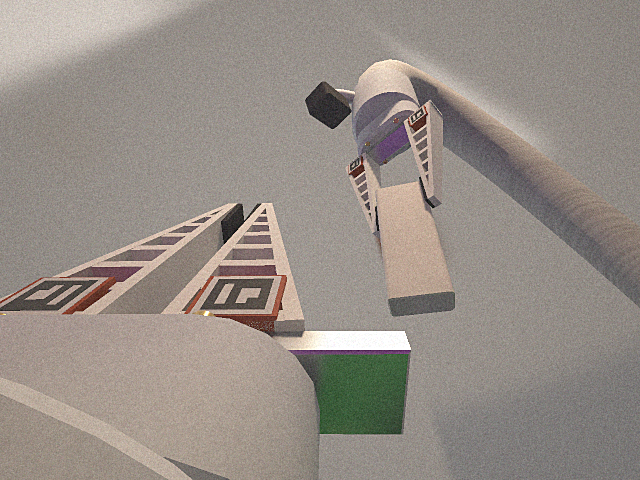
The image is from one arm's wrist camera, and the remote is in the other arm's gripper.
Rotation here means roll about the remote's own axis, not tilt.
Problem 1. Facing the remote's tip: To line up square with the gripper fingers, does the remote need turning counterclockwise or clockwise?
Counterclockwise
